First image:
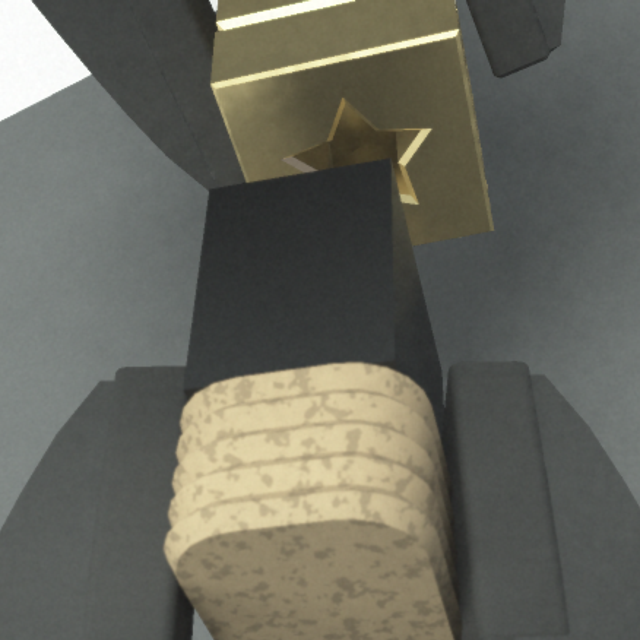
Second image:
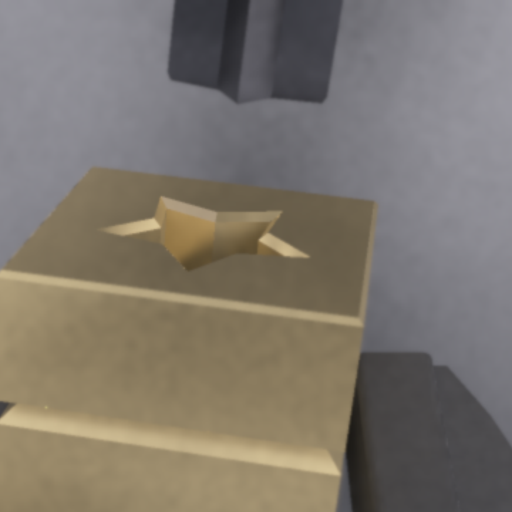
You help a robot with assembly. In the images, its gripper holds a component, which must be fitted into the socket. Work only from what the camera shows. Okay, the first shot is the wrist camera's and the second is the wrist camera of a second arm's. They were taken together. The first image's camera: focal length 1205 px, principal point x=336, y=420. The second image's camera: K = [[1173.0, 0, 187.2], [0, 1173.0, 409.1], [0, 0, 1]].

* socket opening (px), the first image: x=360, y=163
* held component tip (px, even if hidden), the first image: x=336, y=224
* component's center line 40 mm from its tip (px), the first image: x=327, y=571
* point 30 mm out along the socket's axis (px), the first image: x=371, y=372
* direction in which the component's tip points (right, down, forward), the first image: [0.02, -0.77, 0.64]
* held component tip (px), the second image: x=249, y=86
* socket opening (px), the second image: x=207, y=231
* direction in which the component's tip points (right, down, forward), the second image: [-0.11, 0.87, 0.47]
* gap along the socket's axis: 1.15 cm
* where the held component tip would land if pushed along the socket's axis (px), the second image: x=234, y=244
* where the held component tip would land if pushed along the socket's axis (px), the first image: x=334, y=152
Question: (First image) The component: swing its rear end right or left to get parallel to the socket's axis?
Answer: right
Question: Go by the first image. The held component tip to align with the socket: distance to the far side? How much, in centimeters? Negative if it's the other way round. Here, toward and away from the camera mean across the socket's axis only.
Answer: 0.16
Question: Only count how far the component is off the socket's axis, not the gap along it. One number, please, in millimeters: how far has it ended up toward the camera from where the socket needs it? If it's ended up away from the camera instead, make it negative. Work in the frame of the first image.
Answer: +1.6 mm
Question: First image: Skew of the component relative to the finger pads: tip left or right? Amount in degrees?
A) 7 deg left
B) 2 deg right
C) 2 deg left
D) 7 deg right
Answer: B
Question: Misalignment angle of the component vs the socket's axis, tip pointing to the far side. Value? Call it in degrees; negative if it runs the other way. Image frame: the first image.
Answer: -1
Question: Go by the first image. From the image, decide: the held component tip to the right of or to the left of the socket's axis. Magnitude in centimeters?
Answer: left, 0.27 cm
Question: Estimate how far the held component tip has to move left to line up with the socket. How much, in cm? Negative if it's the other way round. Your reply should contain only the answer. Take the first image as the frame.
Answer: -0.27
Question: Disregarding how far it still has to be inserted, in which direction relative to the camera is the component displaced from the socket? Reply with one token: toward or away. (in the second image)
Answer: toward
